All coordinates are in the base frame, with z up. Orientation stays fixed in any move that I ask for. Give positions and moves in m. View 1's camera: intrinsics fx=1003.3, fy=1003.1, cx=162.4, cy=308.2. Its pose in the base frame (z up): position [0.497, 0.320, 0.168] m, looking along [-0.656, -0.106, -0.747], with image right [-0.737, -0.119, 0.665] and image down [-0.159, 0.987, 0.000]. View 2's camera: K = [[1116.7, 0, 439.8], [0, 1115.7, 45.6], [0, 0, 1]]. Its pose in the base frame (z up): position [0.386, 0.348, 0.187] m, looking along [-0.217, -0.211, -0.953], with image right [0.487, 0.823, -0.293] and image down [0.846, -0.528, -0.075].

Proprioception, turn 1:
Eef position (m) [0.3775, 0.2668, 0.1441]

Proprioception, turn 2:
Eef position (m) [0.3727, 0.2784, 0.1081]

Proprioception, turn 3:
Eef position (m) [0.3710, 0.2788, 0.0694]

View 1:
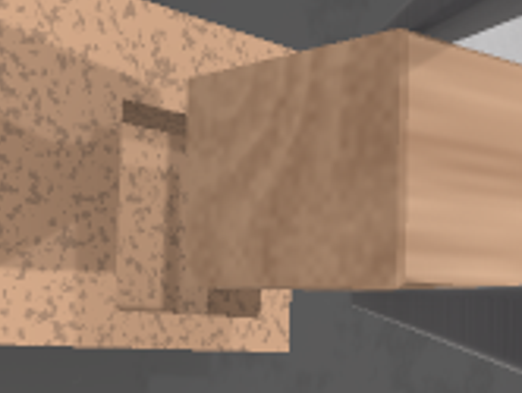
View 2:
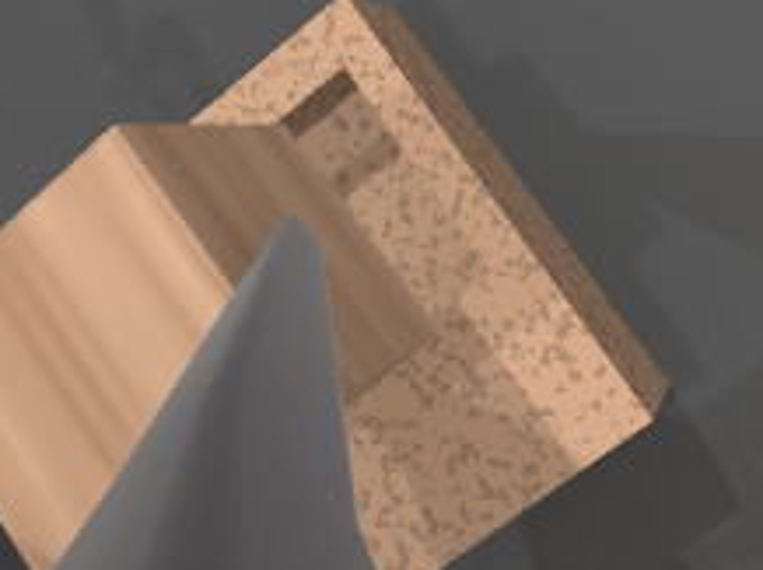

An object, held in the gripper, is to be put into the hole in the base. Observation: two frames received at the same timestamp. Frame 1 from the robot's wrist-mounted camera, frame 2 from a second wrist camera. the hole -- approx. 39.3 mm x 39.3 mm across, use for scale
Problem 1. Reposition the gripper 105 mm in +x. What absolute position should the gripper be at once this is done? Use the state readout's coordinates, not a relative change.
[0.4760, 0.2788, 0.0694]
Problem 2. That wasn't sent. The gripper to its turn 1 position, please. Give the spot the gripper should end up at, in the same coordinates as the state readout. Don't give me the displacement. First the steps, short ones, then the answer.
Now at [0.3710, 0.2788, 0.0694]
Move by [0.0065, -0.0120, 0.0747]
x: 0.3710 + 0.0065 = 0.3775
y: 0.2788 - 0.0120 = 0.2668
z: 0.0694 + 0.0747 = 0.1441
Final answer: [0.3775, 0.2668, 0.1441]
